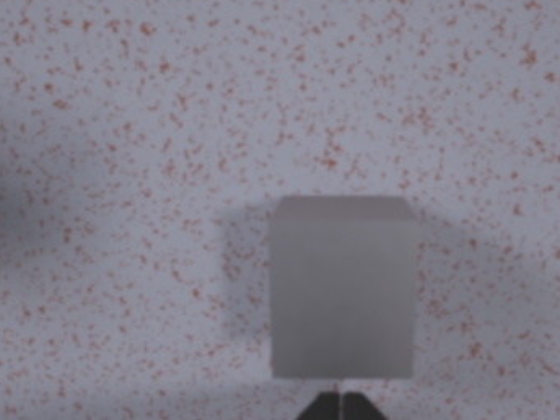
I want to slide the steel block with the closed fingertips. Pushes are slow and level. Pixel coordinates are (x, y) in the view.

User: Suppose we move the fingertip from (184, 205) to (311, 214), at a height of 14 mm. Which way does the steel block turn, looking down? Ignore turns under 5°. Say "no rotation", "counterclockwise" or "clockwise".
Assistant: clockwise
